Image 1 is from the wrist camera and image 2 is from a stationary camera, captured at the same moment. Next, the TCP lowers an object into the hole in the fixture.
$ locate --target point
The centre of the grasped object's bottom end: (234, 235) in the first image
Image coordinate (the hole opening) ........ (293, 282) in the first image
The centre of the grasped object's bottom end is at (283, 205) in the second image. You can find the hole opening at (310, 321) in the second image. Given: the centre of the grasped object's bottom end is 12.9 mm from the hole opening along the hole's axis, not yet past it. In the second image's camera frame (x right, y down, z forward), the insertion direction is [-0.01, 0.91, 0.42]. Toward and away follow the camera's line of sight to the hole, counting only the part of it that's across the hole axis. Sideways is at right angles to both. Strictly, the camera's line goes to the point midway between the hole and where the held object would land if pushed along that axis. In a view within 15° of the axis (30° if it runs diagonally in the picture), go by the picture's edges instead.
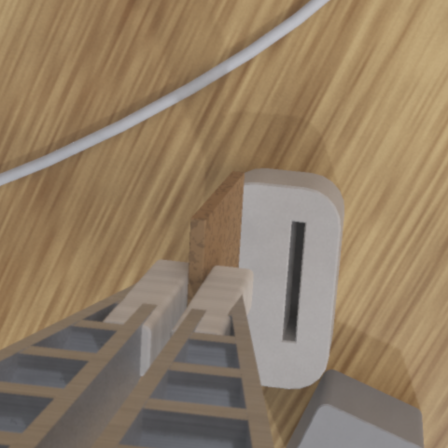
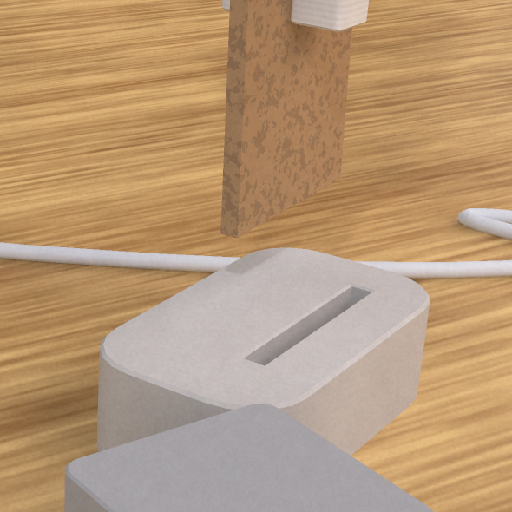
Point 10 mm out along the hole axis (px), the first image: (289, 294)
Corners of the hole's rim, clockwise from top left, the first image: (291, 221), (305, 222), (295, 342), (281, 340)
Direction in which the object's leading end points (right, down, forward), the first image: [0.08, -0.24, 0.97]
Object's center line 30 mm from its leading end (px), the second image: (292, 50)
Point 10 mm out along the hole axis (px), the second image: (315, 270)
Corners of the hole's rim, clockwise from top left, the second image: (242, 356), (352, 284), (372, 290), (263, 364)
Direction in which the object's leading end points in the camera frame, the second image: [0.01, 0.91, 0.42]
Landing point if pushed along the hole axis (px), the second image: (278, 267)
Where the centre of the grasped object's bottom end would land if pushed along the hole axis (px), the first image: (243, 223)
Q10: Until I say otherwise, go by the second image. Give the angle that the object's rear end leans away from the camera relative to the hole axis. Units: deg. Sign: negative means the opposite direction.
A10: -0.8
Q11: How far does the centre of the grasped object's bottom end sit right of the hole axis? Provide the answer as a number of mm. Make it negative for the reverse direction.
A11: -6.9
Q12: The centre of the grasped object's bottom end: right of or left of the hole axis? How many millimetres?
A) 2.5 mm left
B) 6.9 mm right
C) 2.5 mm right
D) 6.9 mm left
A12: D
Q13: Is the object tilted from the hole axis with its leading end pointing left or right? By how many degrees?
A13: Right, 1.3°
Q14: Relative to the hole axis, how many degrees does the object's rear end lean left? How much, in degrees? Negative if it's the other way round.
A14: 1.3
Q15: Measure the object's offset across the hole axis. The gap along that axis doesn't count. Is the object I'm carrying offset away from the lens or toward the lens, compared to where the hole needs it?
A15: It's offset away from the lens.
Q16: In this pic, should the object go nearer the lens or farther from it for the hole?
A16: Nearer
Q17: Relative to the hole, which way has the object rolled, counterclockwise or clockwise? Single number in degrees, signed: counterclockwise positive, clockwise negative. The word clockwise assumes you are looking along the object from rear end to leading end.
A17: 0.0
